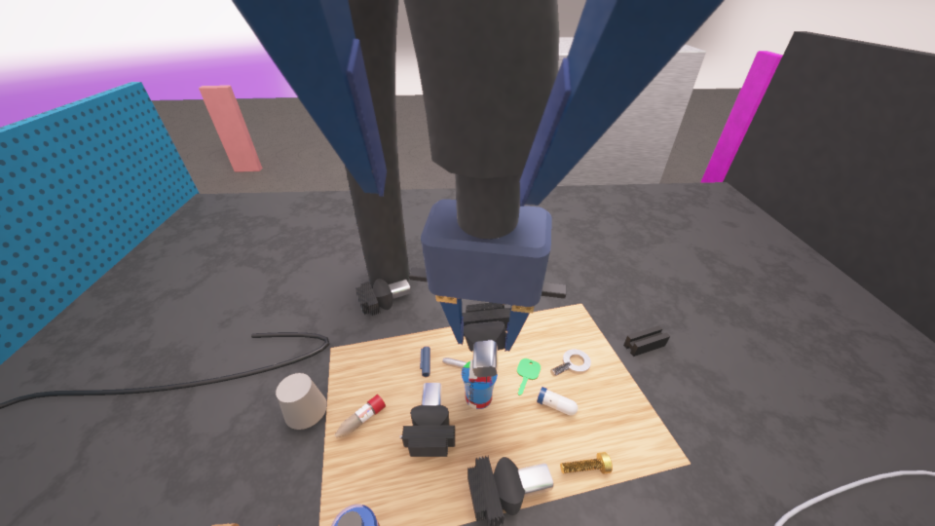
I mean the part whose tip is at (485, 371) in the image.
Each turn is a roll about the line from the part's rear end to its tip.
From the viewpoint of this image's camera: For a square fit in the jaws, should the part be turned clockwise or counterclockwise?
Clockwise

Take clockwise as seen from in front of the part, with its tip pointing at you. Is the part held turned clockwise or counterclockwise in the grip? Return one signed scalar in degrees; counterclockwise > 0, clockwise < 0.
13

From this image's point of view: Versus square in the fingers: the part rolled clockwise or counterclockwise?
Counterclockwise
